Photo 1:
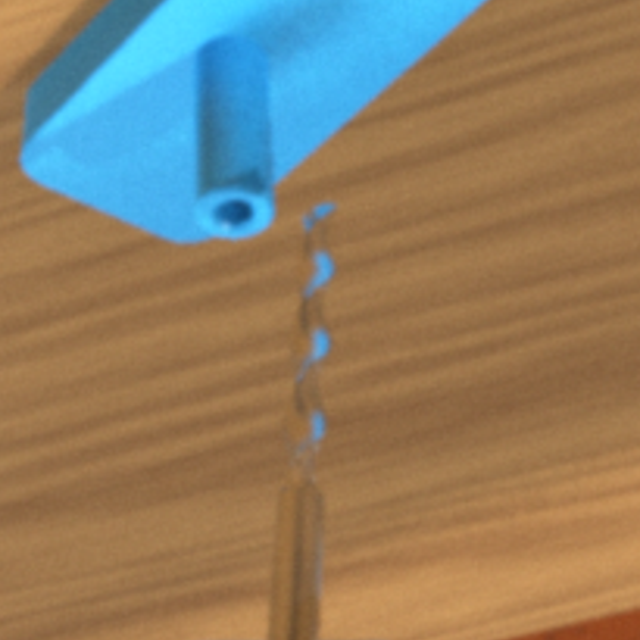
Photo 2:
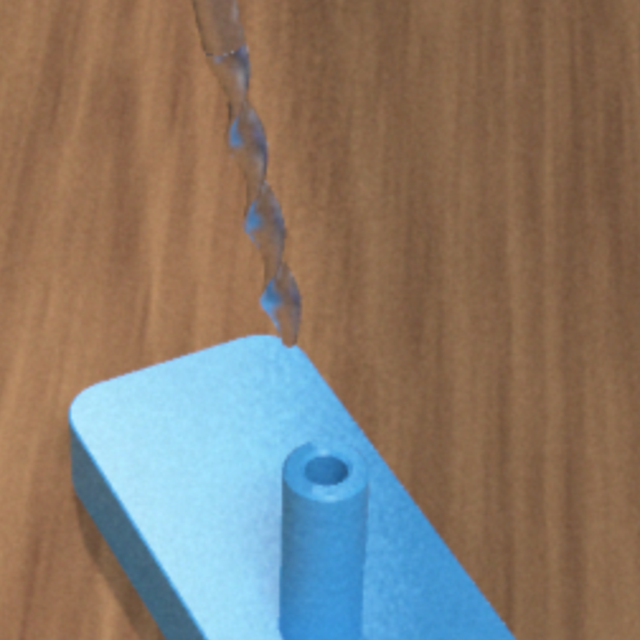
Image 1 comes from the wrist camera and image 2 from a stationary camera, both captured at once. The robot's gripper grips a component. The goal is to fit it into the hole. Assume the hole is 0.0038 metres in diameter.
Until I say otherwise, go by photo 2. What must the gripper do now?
Tilt the component's rear end 10 degrees to the right, pivoting on its leading end. Shift the component 3.7 mm to the right and 10.1 mm toward the viewer. Then push it straight in.
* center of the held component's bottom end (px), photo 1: x=320, y=213
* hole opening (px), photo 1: x=234, y=215
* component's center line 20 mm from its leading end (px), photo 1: x=309, y=377
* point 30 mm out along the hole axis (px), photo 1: x=241, y=491
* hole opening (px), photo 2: x=326, y=467
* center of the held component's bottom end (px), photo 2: x=288, y=334
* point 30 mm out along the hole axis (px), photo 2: x=337, y=199
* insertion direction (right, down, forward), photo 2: [0.05, 0.71, 0.70]
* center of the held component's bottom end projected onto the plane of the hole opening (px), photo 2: x=286, y=387
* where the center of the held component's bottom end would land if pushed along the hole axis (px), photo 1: x=316, y=160
